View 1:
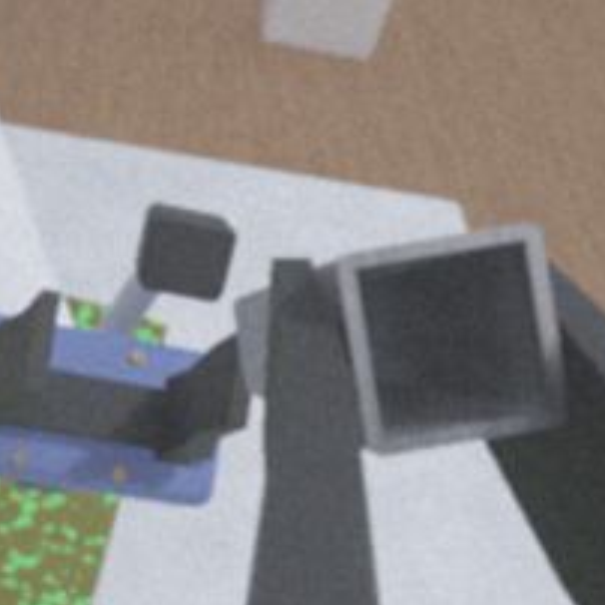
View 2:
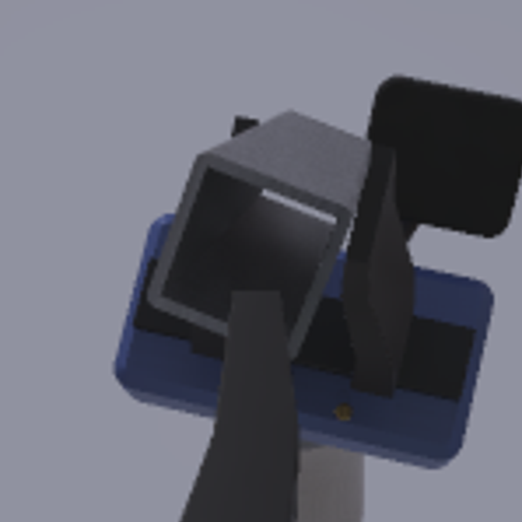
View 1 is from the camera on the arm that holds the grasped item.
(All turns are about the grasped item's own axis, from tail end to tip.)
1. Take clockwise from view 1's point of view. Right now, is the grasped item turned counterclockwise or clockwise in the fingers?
Counterclockwise

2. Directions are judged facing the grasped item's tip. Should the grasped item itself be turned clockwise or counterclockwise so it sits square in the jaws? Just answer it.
Counterclockwise
